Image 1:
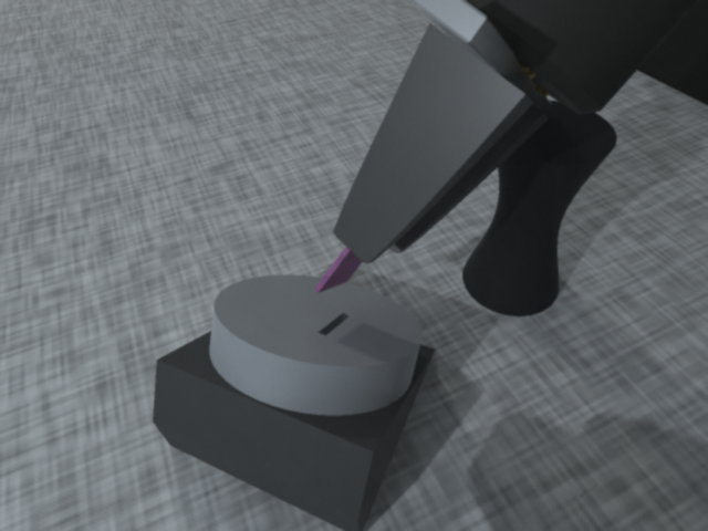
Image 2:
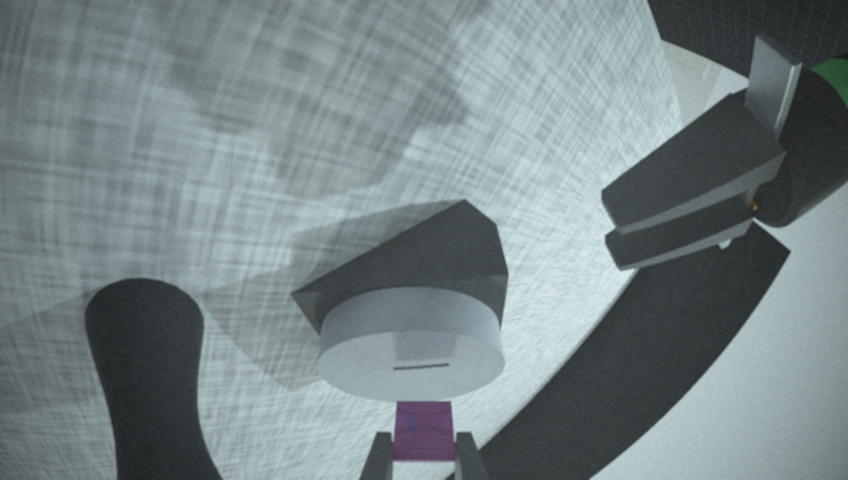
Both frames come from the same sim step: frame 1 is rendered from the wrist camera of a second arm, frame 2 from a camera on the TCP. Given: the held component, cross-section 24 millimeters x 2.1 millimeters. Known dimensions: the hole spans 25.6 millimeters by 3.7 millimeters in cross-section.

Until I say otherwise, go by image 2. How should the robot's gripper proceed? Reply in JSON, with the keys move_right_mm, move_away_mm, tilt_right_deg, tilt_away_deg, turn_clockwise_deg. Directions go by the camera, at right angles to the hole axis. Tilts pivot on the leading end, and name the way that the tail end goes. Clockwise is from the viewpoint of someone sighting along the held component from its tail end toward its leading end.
{"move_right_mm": -0.7, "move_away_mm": -4.5, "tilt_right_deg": 2, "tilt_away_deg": 26, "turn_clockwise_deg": -6}
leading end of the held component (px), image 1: (331, 285)
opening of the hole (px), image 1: (335, 323)
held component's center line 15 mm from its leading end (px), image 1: (351, 258)
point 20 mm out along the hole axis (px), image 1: (343, 278)
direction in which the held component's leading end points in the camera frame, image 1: [-0.55, 0.72, 0.41]
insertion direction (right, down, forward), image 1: [-0.18, 0.94, 0.30]
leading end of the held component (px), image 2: (423, 402)
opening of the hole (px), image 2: (420, 367)
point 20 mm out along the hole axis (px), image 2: (422, 408)
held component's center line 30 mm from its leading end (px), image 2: (423, 457)
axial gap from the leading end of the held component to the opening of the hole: 15.6 mm
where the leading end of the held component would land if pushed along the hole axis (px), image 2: (422, 370)
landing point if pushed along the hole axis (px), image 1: (325, 320)
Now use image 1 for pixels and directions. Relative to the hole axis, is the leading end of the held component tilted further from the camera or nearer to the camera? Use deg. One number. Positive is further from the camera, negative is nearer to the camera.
9.9
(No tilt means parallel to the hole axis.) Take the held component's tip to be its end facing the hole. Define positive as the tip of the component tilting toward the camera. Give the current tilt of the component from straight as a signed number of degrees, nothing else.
-9.9
